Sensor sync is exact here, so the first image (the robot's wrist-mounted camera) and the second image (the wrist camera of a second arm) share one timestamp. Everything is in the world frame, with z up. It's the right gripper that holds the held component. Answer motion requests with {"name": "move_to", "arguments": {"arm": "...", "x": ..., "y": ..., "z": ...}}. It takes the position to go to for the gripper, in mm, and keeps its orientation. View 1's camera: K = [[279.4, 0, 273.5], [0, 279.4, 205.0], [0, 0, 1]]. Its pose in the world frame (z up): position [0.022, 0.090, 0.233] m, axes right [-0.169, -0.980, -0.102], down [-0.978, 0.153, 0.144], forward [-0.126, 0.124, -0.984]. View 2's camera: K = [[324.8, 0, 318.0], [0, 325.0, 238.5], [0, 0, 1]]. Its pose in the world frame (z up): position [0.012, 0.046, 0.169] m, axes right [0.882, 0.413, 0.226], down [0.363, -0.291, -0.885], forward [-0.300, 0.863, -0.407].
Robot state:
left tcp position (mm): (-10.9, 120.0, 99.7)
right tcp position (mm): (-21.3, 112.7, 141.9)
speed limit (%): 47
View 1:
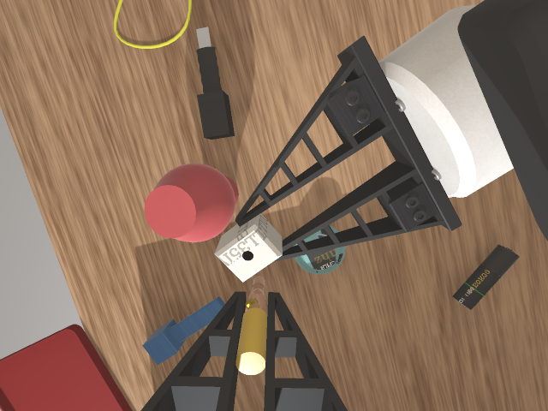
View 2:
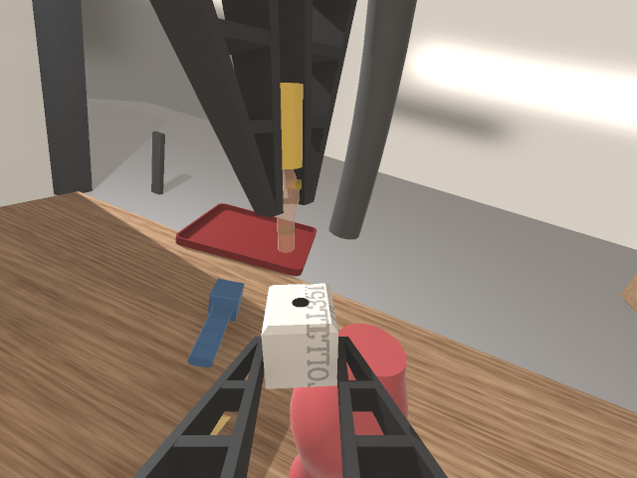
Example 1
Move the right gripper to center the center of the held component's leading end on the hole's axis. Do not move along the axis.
{"name": "move_to", "arguments": {"arm": "right", "x": -21.0, "y": 118.9, "z": 142.3}}
